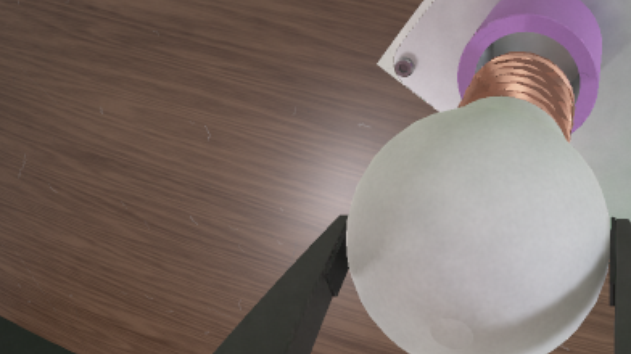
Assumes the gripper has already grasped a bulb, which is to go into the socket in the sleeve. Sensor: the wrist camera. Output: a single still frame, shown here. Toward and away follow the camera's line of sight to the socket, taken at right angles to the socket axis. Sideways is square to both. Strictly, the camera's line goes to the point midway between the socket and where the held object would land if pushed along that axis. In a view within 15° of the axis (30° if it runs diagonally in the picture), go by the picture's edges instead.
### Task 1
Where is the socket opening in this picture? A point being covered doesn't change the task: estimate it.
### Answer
[526, 82]
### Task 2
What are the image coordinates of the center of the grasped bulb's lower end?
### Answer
[522, 100]
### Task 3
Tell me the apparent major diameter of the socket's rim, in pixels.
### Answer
106 px
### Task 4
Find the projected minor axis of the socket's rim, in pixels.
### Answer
98 px
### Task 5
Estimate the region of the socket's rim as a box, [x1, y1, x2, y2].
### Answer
[474, 31, 580, 130]
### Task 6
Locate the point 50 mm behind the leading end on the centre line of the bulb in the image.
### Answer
[482, 225]
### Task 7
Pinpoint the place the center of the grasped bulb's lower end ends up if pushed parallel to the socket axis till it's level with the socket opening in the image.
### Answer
[528, 82]
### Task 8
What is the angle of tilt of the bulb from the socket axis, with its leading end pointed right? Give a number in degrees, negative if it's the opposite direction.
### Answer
-1
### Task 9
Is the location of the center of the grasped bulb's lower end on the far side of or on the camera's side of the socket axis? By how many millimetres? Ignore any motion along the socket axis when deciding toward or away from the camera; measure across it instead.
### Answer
camera's side, 0.2 mm
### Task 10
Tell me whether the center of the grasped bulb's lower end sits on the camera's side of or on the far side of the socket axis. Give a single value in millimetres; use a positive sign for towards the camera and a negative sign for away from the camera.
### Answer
0.2
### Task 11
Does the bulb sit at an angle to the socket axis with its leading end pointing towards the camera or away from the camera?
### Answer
towards
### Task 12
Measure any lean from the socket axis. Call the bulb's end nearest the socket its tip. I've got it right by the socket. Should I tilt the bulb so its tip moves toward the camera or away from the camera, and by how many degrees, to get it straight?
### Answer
Tip away from the camera, 2°
